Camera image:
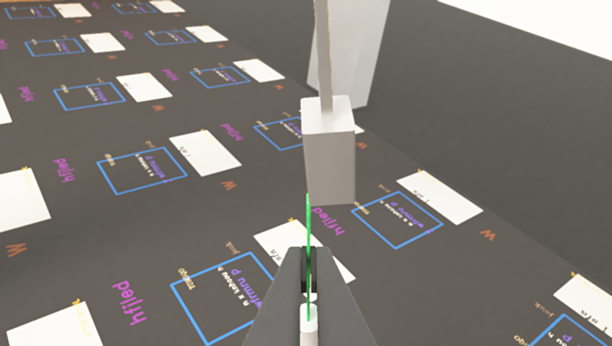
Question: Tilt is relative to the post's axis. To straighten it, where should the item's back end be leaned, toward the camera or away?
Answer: It should be leaned away from the camera.
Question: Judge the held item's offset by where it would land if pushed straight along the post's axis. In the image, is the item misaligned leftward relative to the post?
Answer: No
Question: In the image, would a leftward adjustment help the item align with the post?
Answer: Yes
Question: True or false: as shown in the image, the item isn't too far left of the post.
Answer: True
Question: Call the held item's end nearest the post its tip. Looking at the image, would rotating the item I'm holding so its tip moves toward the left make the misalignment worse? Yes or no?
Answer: No
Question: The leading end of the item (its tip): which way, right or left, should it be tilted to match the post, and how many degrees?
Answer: Left, 4°
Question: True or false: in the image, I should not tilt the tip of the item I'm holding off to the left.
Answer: False
